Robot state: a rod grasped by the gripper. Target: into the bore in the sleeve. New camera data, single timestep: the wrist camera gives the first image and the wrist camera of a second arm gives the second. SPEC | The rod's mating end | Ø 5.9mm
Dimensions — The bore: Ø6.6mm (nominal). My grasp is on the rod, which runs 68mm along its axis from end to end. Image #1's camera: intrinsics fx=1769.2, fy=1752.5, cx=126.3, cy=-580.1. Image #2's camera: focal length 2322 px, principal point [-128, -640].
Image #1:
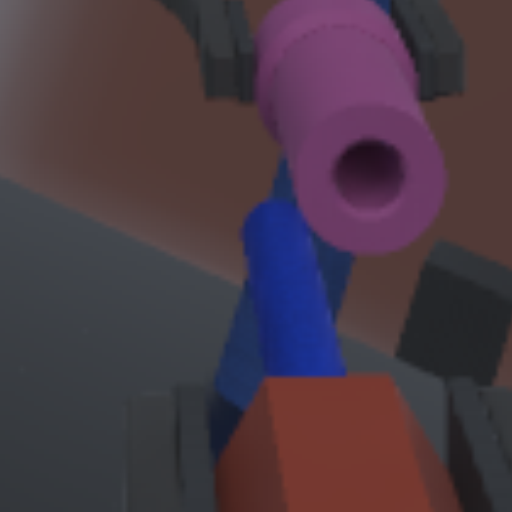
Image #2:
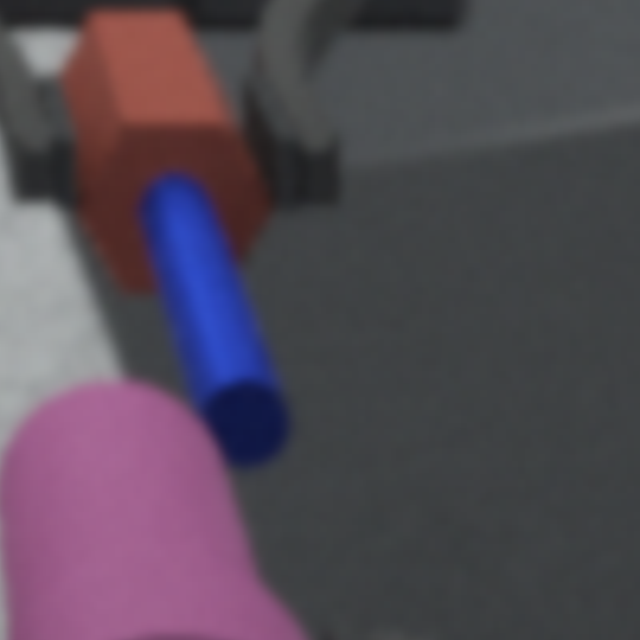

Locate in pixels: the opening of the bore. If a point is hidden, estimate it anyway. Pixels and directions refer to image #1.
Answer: [369, 178]

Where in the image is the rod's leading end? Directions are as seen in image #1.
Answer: [275, 233]

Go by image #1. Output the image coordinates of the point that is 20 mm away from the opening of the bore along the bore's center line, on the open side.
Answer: [407, 279]

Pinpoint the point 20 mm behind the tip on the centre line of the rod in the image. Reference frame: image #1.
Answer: [300, 348]

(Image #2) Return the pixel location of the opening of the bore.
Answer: [110, 497]

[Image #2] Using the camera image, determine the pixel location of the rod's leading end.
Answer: [245, 423]

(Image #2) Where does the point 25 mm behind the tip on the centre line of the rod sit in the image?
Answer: [195, 270]

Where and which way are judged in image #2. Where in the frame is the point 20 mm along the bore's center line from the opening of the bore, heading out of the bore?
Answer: [80, 356]

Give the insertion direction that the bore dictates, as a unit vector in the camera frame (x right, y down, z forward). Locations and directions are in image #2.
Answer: [0.00, 0.00, -1.00]

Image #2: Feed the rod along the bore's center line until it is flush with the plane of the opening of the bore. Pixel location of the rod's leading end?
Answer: [273, 502]

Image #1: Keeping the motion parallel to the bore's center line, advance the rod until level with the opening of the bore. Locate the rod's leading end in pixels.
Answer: [264, 183]

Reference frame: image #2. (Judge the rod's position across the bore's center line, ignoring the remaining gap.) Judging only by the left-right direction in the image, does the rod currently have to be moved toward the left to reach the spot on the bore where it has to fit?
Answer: Yes

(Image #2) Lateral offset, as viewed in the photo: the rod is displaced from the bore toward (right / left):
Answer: Right

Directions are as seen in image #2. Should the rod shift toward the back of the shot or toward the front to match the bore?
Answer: Toward the front

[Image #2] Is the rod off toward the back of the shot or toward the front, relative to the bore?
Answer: Toward the back

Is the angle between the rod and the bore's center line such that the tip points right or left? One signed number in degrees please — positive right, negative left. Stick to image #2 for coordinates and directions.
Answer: -1
